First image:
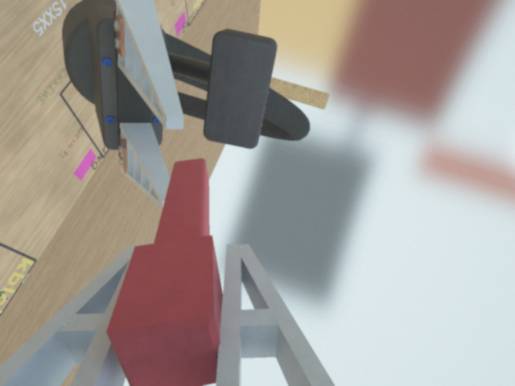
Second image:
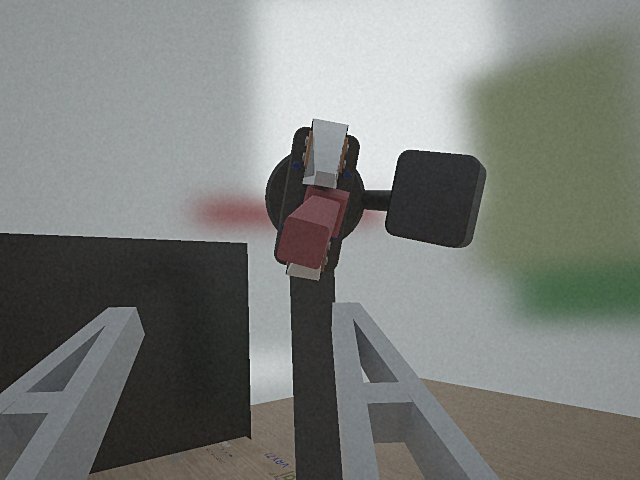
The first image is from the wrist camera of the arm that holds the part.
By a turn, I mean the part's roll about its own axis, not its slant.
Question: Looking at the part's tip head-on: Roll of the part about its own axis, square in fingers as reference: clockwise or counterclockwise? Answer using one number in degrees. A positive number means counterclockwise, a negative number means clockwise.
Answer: -5
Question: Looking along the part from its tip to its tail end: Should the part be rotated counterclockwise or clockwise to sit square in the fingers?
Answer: counterclockwise
